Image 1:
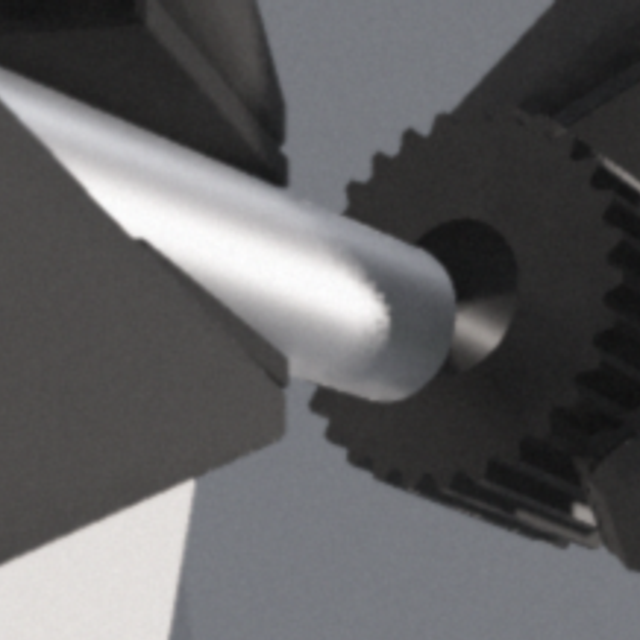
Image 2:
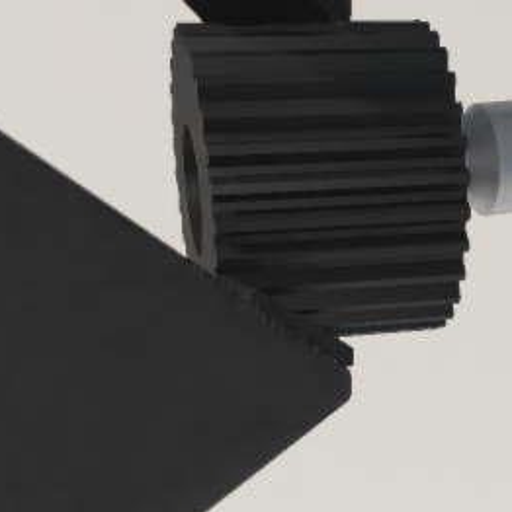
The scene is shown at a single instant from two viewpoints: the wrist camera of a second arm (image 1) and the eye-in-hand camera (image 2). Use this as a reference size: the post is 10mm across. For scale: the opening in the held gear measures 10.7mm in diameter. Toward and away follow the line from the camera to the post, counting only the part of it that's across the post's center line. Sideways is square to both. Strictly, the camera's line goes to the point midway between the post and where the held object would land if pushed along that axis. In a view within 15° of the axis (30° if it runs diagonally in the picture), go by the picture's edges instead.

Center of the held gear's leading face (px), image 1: [450, 297]
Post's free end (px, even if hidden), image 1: [409, 330]
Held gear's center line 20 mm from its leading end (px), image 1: [598, 377]
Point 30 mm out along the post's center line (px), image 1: [629, 411]
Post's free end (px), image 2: [458, 162]
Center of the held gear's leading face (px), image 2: [426, 179]
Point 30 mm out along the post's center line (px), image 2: [122, 192]
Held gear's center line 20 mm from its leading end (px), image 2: [196, 190]
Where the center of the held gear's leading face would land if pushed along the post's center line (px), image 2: [470, 175]
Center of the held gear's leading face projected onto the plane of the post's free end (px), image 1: [414, 282]
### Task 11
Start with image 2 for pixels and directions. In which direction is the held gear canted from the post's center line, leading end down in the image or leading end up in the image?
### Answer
Down
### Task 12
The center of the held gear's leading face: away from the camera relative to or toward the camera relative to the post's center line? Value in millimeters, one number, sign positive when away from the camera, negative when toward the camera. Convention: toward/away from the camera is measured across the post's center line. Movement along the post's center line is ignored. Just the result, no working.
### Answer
-2.8
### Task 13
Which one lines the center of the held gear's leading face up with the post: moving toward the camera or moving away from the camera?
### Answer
Away
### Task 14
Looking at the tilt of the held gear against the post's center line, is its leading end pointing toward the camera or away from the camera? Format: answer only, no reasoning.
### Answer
Toward
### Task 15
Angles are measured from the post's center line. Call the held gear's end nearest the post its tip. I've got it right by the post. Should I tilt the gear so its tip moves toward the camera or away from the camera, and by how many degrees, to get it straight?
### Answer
Tip away from the camera, 4°
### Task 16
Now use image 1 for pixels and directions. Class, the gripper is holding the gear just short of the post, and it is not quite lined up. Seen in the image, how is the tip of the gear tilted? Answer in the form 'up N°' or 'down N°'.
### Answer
up 4°
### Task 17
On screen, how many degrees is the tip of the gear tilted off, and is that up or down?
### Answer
4°, up
